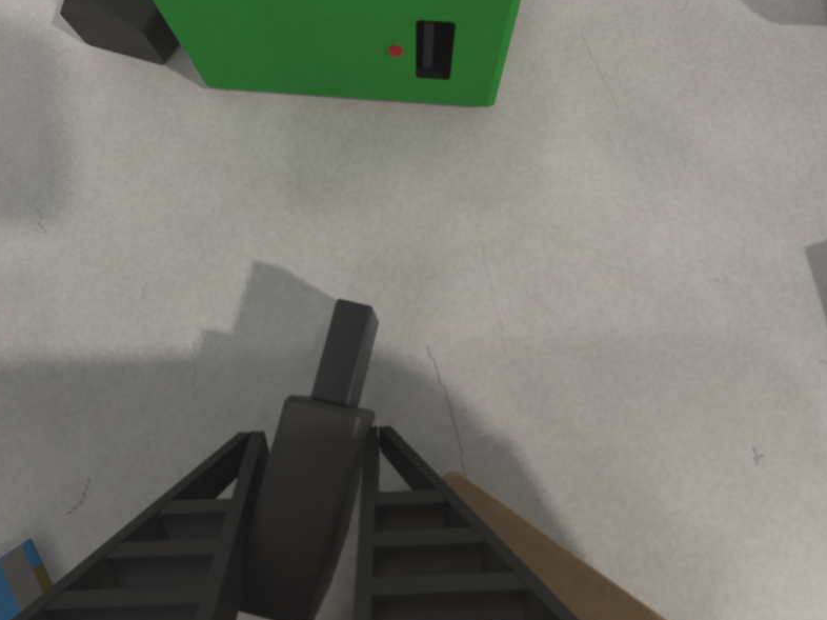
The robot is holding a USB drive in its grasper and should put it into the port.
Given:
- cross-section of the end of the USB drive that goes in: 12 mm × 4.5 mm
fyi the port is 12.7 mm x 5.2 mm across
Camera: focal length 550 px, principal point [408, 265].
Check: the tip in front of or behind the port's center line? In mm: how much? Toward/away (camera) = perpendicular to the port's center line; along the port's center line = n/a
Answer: Behind, 3.5 mm
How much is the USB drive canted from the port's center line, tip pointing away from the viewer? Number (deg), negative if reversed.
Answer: -2
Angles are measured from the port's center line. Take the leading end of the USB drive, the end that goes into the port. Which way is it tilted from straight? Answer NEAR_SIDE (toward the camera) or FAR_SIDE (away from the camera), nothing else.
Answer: NEAR_SIDE
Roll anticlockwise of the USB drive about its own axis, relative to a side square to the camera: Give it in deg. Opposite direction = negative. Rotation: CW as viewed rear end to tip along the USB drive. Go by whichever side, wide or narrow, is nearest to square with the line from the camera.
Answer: 8
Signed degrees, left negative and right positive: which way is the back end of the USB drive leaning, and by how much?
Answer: -8°
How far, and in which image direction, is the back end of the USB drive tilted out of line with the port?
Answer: 8° to the left
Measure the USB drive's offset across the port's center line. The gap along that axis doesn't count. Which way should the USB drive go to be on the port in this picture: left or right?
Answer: right
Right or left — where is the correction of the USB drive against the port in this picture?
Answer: Right
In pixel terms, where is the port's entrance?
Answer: [434, 52]
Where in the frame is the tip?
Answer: [359, 310]
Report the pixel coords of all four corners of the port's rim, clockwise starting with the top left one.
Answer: [415, 19], [456, 22], [450, 80], [415, 77]
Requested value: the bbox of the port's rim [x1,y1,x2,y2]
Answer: [415, 19, 456, 80]
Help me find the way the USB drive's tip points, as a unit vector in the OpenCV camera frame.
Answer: [0.23, -0.95, 0.23]
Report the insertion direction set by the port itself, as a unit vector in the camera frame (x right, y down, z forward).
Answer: [0.09, -0.96, 0.26]
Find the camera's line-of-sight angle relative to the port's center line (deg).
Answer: 54°
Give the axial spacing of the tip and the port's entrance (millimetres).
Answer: 36.9 mm
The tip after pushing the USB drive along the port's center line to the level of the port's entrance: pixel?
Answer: [387, 62]
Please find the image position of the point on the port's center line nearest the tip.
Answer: [412, 310]
